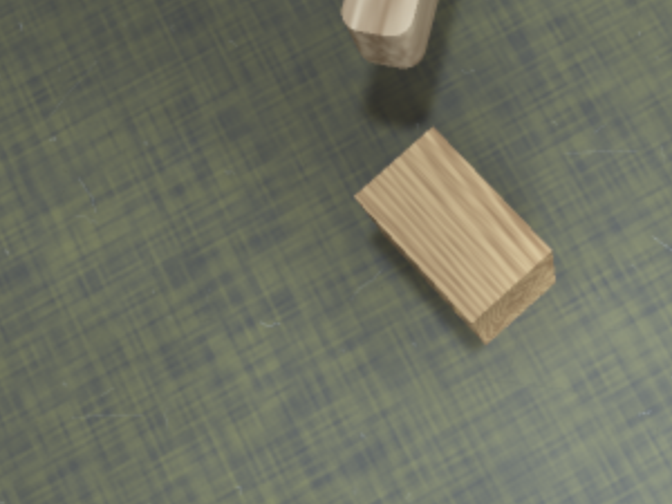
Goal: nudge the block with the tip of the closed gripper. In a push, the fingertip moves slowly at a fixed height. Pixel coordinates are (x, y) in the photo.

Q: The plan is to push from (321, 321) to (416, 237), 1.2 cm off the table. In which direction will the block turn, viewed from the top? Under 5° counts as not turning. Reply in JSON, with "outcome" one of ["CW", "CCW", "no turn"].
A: {"outcome": "CW"}
